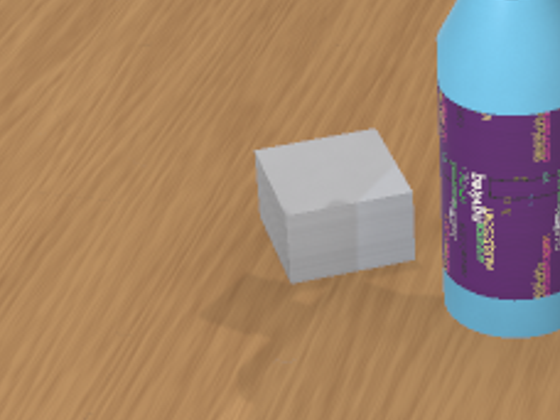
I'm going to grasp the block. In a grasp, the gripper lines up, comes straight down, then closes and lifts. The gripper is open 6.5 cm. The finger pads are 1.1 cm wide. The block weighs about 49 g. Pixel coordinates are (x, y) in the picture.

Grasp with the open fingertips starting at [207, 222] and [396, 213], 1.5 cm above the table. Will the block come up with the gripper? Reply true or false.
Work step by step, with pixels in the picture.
Way in: a finger hits the block at [397, 173].
Answer: false
